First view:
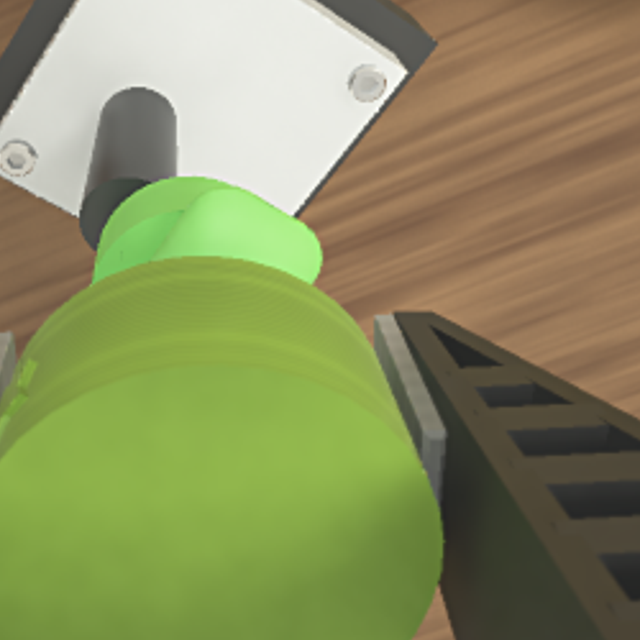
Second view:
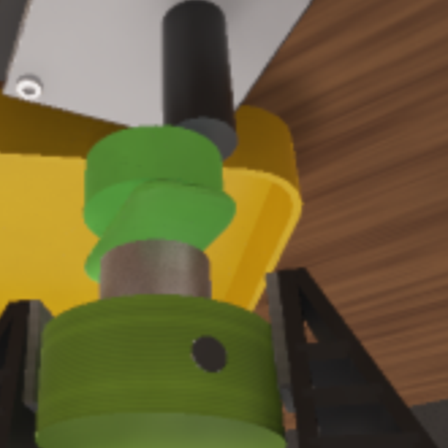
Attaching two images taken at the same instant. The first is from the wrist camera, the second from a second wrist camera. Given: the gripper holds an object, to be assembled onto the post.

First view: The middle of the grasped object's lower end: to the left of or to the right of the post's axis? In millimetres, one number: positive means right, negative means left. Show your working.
Leading end at (189, 260), post at (128, 221)
Gap along the axis ≈ 6.3 mm
Pushed straight on, it lands at (188, 236)
Its miss has a component of 61.0 px right
Scale that way ≈ 6.94 px/mm
Offset = 61.0 / 6.94 = 8.8 mm
Answer: 8.8
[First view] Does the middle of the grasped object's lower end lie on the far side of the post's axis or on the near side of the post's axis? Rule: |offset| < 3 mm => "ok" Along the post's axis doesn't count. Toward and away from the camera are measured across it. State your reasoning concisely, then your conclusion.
The first view: leading end at (189, 260), post at (128, 221)
The second view: leading end at (152, 165), post at (199, 143)
Let g be the gap along the axis, d the offset away from the first view's camera, and s the offset to the right in the first view
s ≈ 8.8 mm
In the first view it looks 4.7 mm out along the axis: 0.51 g + 0.86 d - 0.06 s = 4.7
In the second view it looks 3.5 mm out along the axis: 0.74 g - 0.67 d + 0.04 s = 3.5
Solving: g = 6.3 mm, d = 2.3 mm
Answer: ok
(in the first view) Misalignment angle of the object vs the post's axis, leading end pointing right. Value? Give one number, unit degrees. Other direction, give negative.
0
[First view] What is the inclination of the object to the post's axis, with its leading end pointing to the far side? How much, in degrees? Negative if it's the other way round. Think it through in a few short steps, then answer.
If it were straight, the object would be seen about 33° from end-on
It's seen about 27° from end-on
Its back end leans 33 - 27 = 6° to the near side, so its leading end points to the far side
Answer: 6
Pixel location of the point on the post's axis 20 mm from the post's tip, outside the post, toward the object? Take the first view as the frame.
(119, 304)
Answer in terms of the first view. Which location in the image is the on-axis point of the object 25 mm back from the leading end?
(195, 366)
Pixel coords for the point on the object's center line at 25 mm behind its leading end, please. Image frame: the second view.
(154, 285)
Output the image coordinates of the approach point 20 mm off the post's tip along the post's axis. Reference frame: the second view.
(204, 227)
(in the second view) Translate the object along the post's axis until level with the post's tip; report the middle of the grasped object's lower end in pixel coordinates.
(152, 141)
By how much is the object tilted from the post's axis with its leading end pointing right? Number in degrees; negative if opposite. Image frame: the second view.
0
